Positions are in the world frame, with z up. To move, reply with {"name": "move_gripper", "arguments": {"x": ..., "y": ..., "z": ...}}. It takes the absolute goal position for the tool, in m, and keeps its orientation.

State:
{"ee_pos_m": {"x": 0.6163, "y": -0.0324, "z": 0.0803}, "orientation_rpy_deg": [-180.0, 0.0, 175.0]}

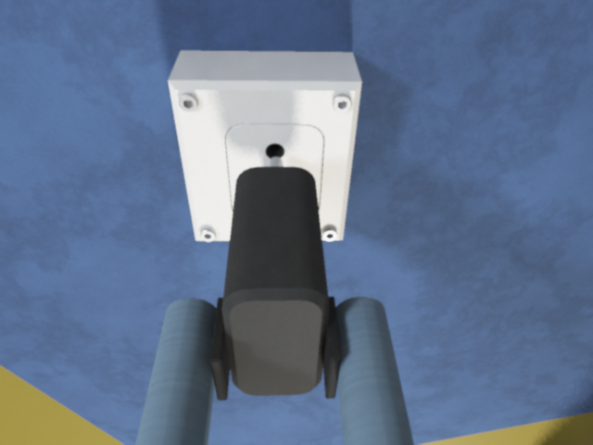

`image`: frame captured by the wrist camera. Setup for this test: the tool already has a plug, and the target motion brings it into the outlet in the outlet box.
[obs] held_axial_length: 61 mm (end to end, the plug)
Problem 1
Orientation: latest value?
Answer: [-180.0, 0.0, 175.0]
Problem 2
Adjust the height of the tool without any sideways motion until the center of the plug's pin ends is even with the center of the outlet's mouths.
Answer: {"name": "move_gripper", "arguments": {"x": 0.6163, "y": -0.0324, "z": 0.0749}}
